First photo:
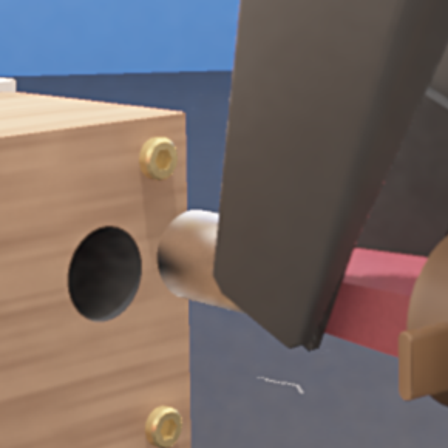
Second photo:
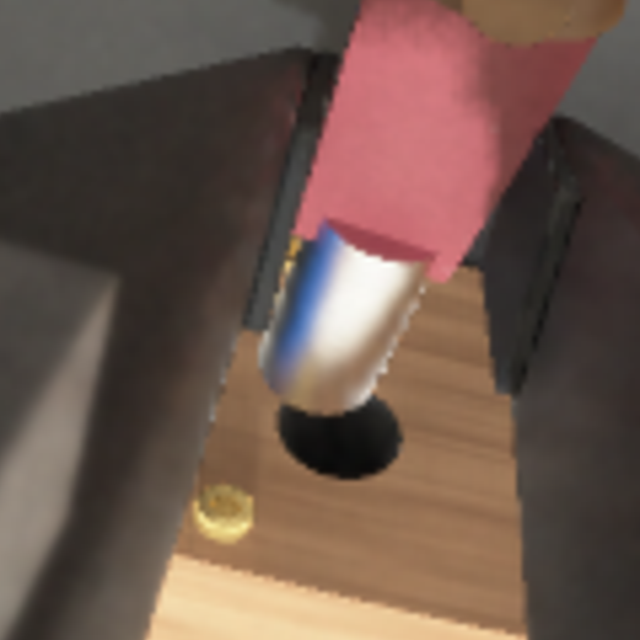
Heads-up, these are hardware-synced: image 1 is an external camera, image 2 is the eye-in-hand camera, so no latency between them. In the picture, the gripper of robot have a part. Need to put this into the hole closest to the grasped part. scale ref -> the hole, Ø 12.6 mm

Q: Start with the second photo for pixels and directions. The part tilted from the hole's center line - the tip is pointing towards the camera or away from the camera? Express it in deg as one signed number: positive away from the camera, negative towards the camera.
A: 1.0
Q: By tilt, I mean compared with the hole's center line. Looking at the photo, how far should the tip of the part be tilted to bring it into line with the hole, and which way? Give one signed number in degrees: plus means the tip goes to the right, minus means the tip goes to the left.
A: 5.0°
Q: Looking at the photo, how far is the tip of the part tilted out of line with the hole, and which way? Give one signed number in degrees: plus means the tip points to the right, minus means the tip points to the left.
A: -5.0°
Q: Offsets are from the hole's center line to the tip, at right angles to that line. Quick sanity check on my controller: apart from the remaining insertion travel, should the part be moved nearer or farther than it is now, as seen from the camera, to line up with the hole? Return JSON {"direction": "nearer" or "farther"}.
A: {"direction": "farther"}
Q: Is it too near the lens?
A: Yes
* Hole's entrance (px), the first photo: (105, 273)
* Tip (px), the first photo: (190, 253)
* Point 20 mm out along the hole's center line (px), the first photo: (212, 300)
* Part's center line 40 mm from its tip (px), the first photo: (425, 305)
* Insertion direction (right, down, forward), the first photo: [-0.67, -0.11, 0.73]
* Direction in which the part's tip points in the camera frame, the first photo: [-0.61, -0.10, 0.79]
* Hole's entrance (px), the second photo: (339, 429)
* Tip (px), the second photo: (315, 368)
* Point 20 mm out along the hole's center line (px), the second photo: (387, 288)
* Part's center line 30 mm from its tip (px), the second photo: (423, 126)
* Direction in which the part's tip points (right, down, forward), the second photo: [-0.28, 0.73, 0.62]
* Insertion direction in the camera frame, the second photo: [-0.20, 0.77, 0.60]
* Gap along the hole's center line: 11.6 mm
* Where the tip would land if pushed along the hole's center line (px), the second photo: (291, 446)
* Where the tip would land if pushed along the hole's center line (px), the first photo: (129, 240)
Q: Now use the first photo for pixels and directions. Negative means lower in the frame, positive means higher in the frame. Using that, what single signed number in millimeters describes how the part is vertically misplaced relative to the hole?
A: +4.9 mm
